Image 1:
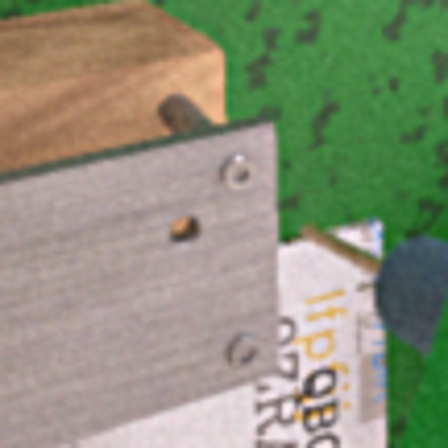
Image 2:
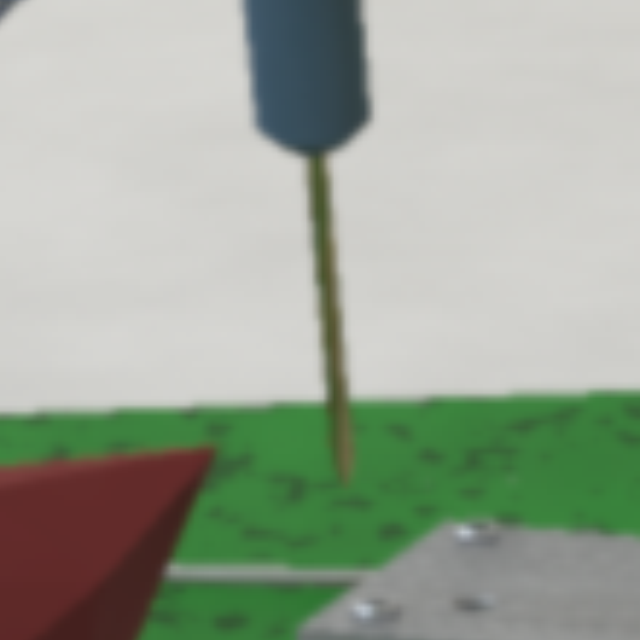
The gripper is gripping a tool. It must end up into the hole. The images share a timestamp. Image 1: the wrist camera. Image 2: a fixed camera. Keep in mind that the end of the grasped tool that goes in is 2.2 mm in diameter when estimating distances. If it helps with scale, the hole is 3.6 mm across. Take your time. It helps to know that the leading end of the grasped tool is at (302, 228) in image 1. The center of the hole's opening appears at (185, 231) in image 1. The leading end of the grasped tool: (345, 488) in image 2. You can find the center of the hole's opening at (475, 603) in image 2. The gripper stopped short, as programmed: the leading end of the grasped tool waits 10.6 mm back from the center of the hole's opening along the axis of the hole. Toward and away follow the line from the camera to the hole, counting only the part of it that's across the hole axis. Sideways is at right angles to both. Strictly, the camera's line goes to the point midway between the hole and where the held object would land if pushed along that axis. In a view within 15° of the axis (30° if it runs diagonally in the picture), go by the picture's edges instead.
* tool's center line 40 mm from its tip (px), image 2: (310, 91)
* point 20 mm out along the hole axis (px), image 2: (469, 392)
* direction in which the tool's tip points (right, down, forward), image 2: [0.05, 0.80, 0.59]
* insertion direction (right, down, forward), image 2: [0.02, 0.93, 0.36]
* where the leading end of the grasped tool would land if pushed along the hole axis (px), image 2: (350, 597)
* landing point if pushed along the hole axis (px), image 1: (270, 197)
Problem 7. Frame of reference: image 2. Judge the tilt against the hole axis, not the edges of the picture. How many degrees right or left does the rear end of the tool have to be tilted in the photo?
2° right.
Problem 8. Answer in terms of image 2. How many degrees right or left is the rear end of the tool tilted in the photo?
2° left.
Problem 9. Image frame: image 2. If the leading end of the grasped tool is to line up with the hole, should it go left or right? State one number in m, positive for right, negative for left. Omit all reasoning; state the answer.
0.0116
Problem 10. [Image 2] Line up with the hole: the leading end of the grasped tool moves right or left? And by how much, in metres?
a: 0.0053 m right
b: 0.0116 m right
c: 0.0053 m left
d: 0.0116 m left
b
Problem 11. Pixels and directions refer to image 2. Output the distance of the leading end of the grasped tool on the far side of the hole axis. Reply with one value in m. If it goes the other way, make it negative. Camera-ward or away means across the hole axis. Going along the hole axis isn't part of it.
0.0030
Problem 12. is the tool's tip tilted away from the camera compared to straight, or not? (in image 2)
yes
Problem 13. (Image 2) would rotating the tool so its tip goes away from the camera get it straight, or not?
no
